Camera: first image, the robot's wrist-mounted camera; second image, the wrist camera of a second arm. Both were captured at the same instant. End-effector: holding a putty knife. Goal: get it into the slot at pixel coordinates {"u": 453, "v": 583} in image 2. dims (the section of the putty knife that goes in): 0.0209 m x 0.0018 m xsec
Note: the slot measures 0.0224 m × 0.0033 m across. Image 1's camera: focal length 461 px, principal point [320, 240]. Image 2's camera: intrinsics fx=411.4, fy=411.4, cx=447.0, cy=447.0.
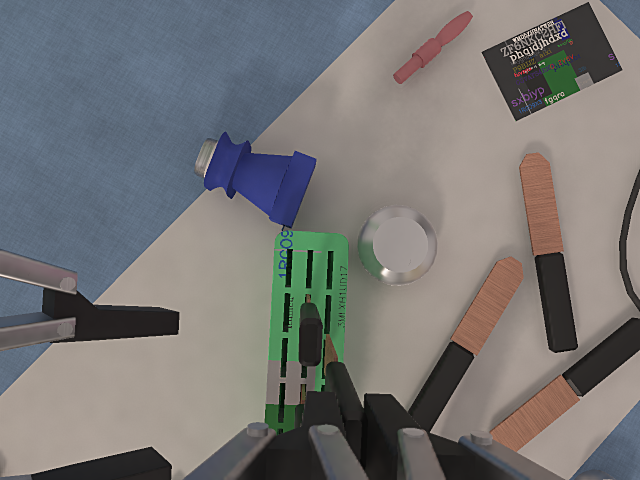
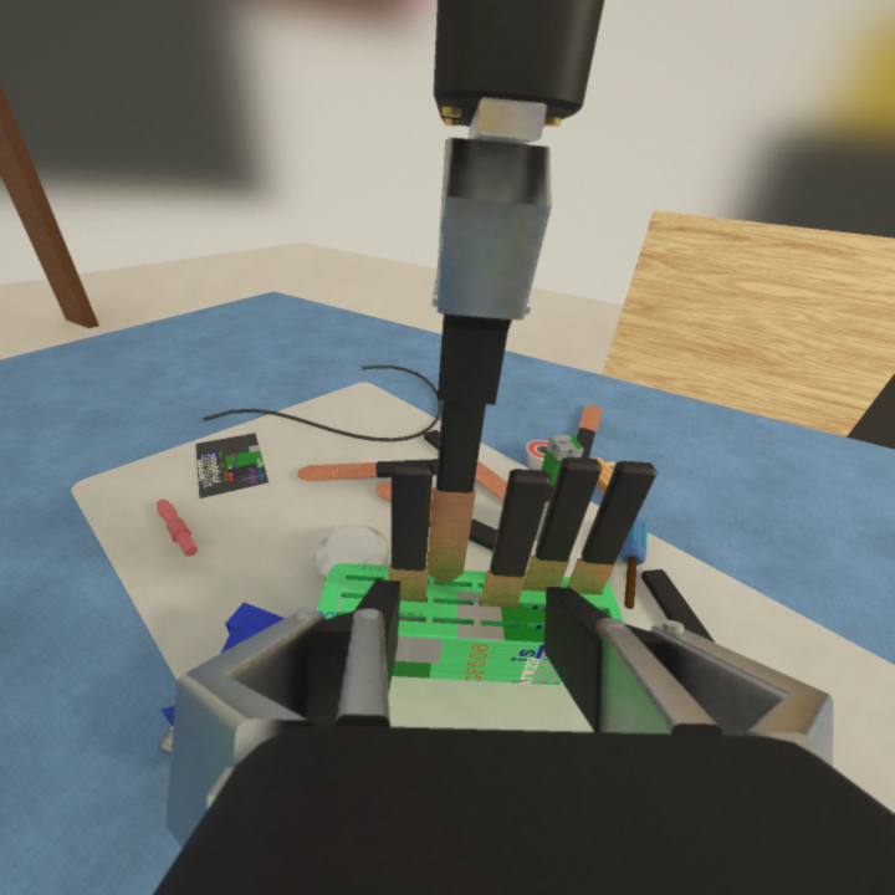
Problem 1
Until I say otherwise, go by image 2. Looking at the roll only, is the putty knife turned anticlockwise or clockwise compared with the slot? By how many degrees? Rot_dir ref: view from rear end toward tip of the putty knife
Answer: 0.0 degrees
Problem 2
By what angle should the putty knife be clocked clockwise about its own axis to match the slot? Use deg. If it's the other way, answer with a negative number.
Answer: 0.0
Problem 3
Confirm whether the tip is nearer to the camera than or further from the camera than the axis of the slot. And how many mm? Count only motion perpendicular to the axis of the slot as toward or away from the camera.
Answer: nearer, 0.8 mm
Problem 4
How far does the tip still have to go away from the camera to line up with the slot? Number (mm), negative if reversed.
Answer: 0.8
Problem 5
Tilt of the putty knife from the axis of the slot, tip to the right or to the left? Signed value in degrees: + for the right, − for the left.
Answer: 0.0
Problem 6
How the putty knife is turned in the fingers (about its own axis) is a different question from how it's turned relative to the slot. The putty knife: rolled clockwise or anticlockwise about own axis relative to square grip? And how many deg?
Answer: 0.0 degrees
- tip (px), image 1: [325, 350]
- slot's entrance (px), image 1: [325, 359]
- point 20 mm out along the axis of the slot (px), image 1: [327, 367]
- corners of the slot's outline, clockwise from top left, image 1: [323, 339], [329, 339], [327, 379], [321, 378]
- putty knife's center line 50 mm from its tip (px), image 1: [331, 371]
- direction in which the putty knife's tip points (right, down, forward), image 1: [-0.04, 0.04, 1.00]
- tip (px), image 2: [443, 580]
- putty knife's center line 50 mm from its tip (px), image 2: [451, 518]
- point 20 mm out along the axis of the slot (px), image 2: [456, 560]
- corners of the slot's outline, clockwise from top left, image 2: [434, 580], [472, 582], [472, 587], [434, 584]
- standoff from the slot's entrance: 2.5 mm
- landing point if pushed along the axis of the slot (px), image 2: [443, 583]
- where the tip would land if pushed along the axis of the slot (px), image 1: [325, 349]
